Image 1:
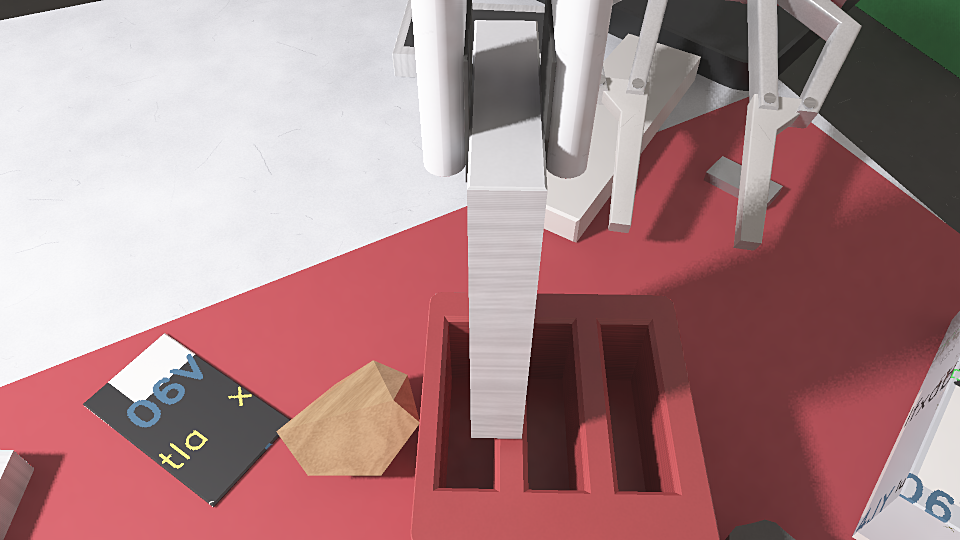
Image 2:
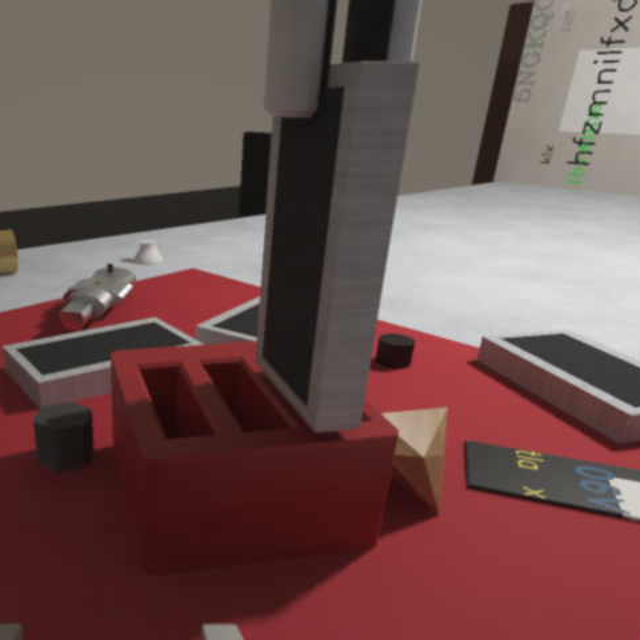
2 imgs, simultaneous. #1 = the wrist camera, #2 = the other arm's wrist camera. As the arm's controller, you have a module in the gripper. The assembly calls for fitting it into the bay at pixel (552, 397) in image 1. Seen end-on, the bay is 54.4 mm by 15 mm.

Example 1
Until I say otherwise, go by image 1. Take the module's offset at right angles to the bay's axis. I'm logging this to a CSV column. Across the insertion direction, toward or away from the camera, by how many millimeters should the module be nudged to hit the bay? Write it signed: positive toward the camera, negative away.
10.0

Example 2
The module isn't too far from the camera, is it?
Yes, it is.

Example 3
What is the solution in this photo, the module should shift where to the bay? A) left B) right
B

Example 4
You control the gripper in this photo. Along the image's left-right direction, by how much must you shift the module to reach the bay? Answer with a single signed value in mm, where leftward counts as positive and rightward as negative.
-17.3 mm
